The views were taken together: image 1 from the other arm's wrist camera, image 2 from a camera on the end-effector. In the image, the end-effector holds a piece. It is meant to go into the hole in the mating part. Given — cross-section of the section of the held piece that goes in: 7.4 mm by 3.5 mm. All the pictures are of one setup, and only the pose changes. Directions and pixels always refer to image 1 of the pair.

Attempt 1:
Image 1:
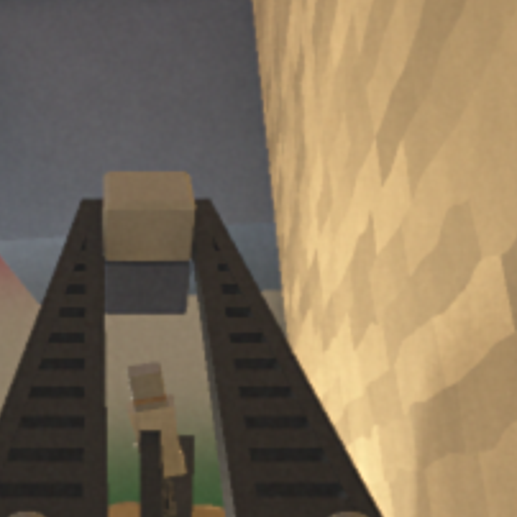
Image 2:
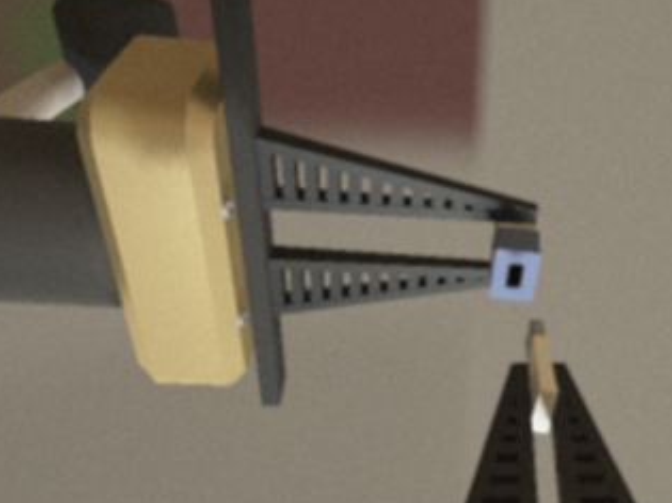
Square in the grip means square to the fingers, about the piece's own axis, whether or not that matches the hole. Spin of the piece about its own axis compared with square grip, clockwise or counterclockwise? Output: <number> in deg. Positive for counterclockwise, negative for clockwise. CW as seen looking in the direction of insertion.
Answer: -10
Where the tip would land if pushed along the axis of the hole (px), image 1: (147, 280)

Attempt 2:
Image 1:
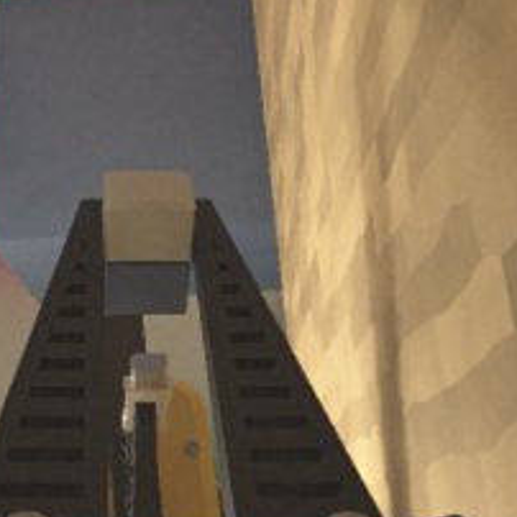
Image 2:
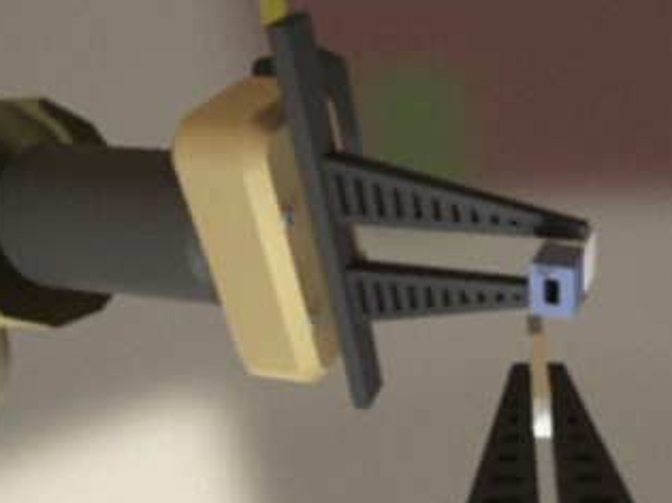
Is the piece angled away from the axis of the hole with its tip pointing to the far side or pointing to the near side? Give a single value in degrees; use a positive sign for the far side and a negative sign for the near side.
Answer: -20
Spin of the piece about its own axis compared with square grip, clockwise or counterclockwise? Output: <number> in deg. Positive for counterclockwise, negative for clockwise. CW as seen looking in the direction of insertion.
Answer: 2
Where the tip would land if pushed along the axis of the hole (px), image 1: (153, 290)

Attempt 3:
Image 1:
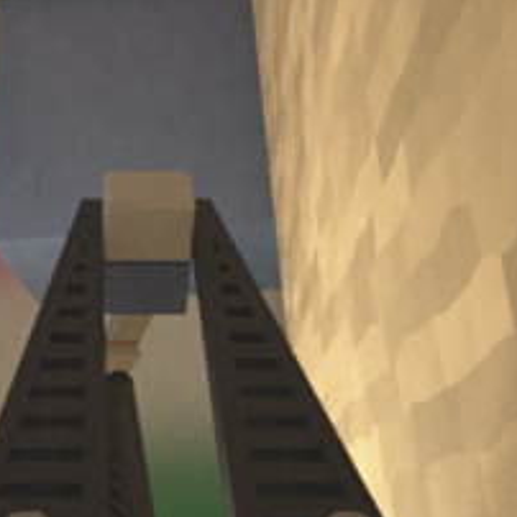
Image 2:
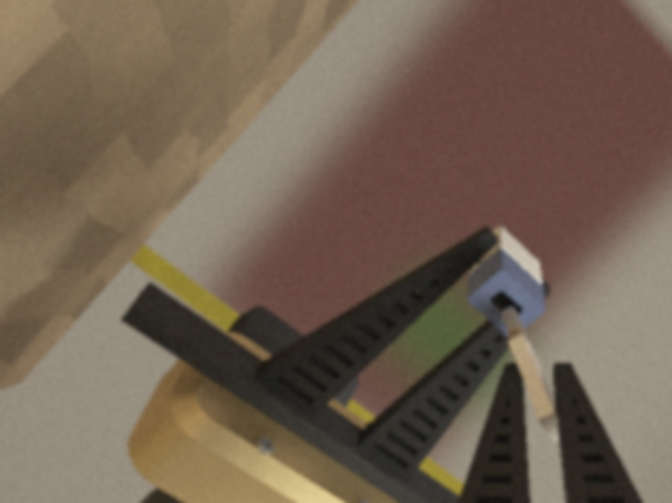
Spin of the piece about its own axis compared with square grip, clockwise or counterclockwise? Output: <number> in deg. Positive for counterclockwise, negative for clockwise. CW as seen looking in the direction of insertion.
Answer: 24
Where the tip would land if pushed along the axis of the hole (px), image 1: (136, 294)

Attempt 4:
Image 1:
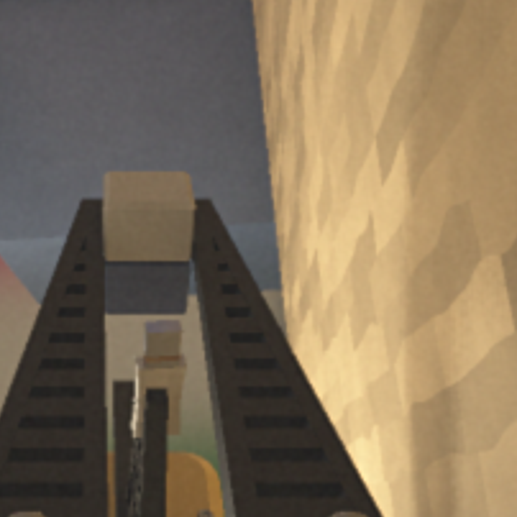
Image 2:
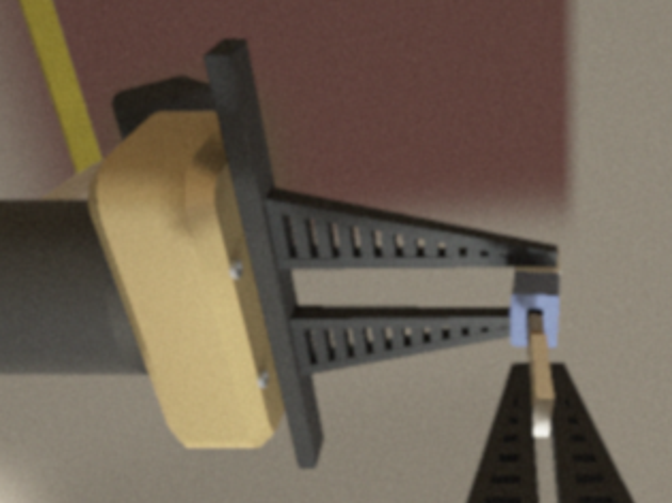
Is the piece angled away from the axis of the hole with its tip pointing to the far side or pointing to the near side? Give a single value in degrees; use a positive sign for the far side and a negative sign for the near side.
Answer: -5
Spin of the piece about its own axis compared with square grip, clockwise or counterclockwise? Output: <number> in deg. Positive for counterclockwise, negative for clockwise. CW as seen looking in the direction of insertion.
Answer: -5
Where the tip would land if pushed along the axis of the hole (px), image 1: (165, 293)

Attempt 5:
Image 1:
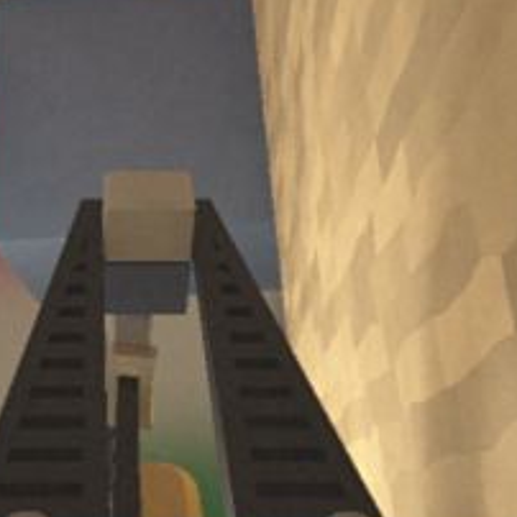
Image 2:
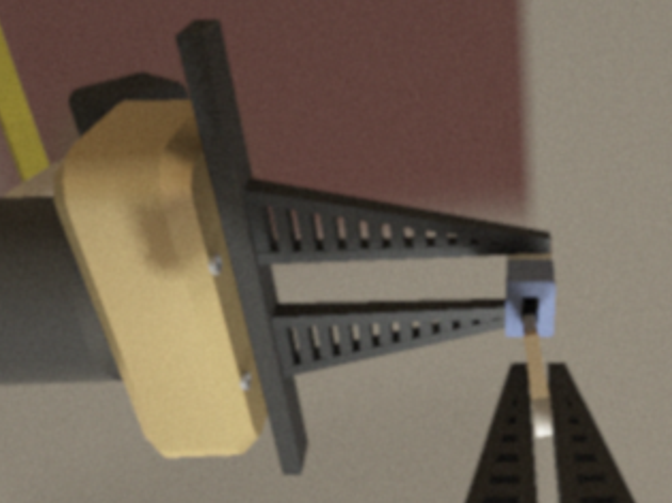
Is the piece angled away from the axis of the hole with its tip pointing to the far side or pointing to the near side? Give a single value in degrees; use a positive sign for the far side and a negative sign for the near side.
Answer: -4
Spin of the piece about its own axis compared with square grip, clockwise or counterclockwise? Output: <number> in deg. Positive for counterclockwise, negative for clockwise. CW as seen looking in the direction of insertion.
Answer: 8
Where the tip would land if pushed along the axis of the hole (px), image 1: (134, 294)
